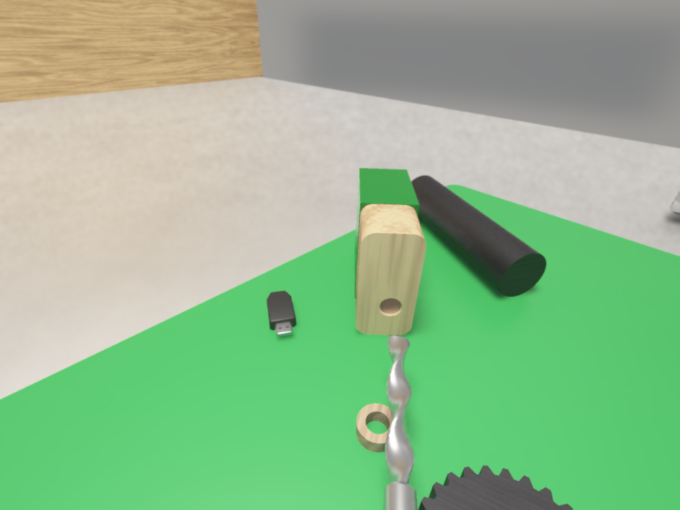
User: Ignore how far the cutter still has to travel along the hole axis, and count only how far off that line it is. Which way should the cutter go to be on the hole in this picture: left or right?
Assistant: left
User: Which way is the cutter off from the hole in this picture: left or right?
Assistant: right
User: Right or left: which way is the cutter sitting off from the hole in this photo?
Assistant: right
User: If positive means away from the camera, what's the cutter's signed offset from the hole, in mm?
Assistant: -6.7 mm
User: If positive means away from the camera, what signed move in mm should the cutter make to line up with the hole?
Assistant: +6.7 mm
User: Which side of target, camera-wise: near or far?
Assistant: Near.
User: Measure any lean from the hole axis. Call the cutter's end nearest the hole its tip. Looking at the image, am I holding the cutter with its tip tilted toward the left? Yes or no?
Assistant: No
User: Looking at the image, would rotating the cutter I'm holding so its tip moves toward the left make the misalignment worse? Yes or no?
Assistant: No
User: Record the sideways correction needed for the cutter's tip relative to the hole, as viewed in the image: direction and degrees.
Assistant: Left, 5°
